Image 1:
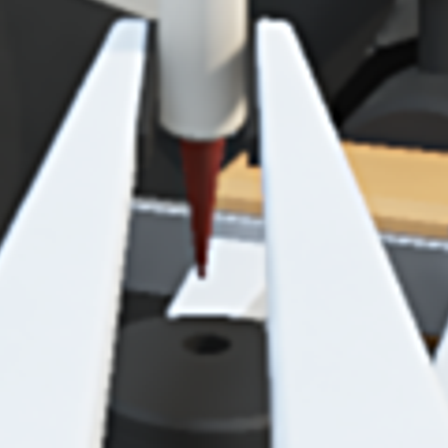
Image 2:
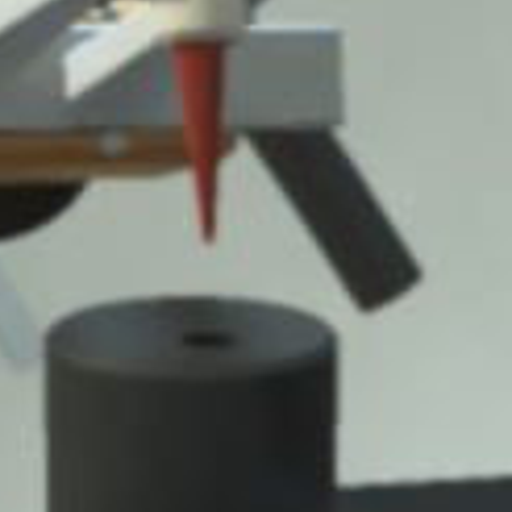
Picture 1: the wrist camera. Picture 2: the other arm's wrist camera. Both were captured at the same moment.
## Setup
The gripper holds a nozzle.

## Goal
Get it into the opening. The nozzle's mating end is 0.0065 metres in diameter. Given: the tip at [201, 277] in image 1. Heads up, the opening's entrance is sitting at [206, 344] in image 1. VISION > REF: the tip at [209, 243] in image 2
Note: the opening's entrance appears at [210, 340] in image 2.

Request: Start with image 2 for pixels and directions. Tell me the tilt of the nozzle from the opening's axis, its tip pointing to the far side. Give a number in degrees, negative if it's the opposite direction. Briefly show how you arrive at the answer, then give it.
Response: If it were straight, the nozzle would be seen about 78° from end-on
It's seen about 91° from end-on
Its tail end leans 91 - 78 = 13° to the far side, so its tip points to the near side
Answer: -13

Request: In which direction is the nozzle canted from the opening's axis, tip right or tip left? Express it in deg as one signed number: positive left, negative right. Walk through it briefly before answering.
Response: Tip at [209, 243]
20 mm back along its center line: [201, 73]
If it were straight, that would be at [210, 73]
The difference has a component of 8.6 px left
At about 8.61 px/mm, that's 8.6 / 8.61 = 1.0 mm
Its tail end leans asin(1.0 / 20) = 3° that way, so its tip points right
Answer: -3

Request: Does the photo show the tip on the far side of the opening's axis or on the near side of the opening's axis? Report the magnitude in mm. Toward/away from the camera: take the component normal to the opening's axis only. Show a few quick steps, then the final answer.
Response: Image 2: tip at [209, 243], opening at [210, 340]
Image 1: tip at [201, 277], opening at [206, 344]
Let g be the gap along the axis, d the offset away from image 2's camera, and s the offset to the right in image 2
s ≈ -0.2 mm
In image 2 it looks 11.3 mm out along the axis: 0.97 g + 0.26 d = 11.3
In image 1 it looks 8.6 mm out along the axis: 0.92 g - 0.37 d + 0.11 s = 8.6
Solving: g = 10.7 mm, d = 3.4 mm
Answer: 3.4 mm to the far side
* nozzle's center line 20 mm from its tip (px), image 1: [201, 147]
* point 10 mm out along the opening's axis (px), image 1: [207, 274]
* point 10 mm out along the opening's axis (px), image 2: [210, 256]
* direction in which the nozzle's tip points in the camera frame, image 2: [0.04, 1.00, 0.00]
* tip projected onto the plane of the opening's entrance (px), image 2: [208, 332]
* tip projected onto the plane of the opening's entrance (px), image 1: [200, 353]

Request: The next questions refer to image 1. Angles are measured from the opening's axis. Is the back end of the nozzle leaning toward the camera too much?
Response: Yes
